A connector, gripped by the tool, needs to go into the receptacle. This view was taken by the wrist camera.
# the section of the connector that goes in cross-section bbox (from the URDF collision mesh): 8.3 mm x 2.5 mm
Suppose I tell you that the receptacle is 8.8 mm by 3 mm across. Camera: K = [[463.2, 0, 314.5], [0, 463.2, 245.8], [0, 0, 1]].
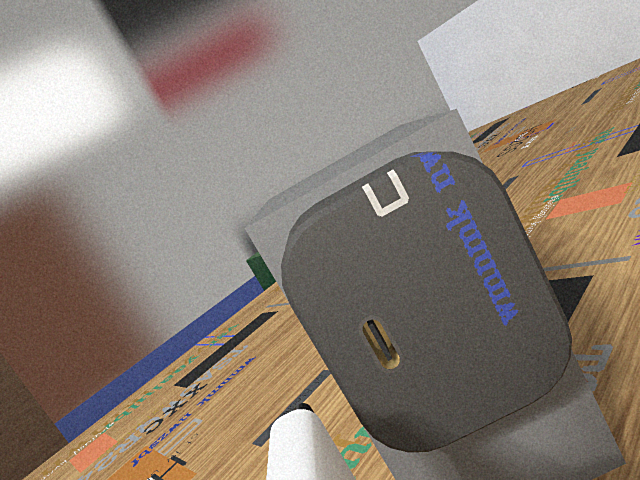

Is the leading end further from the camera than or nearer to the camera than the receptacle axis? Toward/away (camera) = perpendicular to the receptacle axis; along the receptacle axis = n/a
Further

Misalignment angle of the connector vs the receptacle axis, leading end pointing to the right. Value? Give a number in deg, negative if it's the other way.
-2

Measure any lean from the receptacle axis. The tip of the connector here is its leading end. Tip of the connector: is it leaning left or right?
Left.

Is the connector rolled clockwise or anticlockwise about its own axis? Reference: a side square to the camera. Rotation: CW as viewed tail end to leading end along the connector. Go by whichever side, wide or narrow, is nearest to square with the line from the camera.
Anticlockwise
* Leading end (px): (312, 426)
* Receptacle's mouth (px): (381, 344)
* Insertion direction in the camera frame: [-0.01, -0.20, 0.98]
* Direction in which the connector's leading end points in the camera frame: [-0.05, -0.19, 0.98]
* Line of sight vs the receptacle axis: 25°
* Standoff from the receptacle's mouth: 7 mm
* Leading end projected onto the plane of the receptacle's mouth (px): (312, 398)
